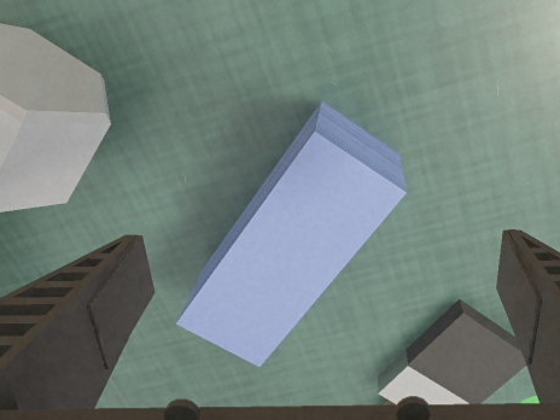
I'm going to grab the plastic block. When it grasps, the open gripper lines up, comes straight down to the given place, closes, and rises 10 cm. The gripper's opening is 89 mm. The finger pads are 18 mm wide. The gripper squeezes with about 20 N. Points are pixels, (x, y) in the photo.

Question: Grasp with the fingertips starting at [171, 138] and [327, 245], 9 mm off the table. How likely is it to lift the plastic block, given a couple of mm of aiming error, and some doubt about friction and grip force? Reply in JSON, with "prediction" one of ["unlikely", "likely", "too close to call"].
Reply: {"prediction": "too close to call"}
